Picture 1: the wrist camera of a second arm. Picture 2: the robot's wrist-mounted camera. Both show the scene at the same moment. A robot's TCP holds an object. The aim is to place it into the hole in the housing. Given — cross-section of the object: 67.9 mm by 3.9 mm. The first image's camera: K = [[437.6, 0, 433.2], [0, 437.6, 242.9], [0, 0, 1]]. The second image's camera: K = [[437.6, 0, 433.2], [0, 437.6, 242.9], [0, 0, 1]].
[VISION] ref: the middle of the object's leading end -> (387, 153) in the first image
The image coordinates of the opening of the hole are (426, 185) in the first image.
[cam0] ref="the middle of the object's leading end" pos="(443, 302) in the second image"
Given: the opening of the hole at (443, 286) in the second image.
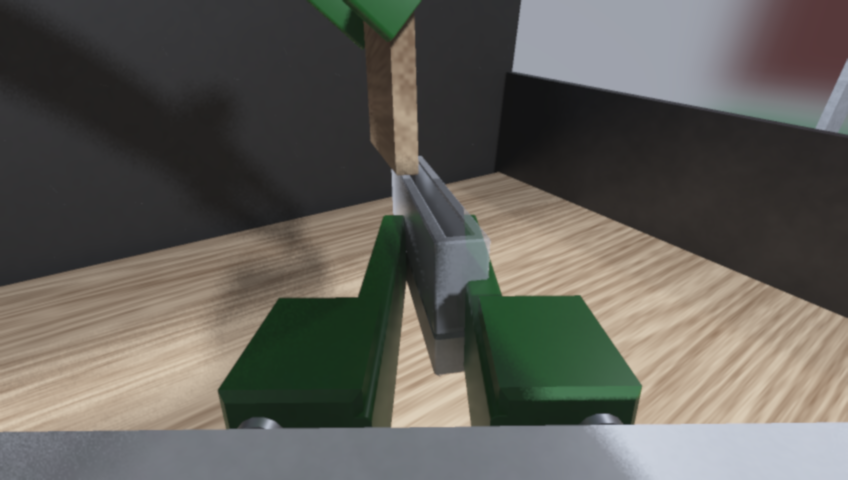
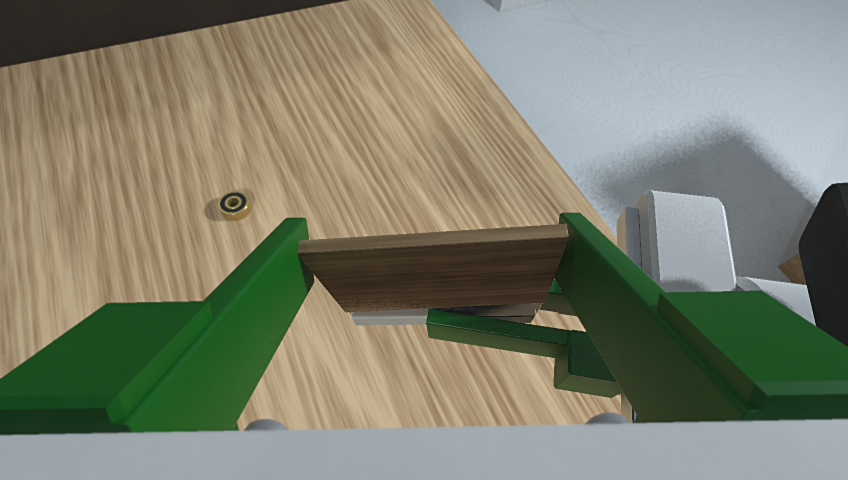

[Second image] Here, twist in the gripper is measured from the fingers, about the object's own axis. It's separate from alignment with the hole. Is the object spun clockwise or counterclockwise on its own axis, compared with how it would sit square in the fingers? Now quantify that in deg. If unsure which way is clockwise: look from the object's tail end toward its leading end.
0.0°

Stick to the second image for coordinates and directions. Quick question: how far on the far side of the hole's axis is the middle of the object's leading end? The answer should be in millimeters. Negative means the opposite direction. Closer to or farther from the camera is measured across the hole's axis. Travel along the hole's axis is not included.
-9.6

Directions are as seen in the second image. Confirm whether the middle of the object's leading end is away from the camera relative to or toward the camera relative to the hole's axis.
Toward

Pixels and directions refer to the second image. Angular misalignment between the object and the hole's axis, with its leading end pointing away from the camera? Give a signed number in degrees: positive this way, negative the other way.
0.4

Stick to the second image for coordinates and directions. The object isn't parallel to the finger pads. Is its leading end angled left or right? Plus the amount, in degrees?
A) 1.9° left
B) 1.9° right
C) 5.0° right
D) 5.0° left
C
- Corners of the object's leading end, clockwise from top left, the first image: (370, 142), (383, 141), (418, 174), (396, 175)
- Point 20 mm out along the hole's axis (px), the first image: (426, 104)
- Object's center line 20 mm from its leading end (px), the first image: (383, 65)
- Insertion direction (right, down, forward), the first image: [0.00, 0.92, 0.39]
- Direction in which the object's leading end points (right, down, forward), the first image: [0.02, 0.95, 0.31]
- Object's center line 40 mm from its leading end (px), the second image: (431, 248)
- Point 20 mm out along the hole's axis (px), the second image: (444, 262)
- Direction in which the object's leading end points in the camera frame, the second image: [0.10, 0.47, 0.88]
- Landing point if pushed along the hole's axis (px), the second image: (443, 310)
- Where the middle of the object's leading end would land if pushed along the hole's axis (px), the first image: (389, 187)

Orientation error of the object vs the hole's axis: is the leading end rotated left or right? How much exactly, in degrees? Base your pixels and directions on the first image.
Right, 0.8°
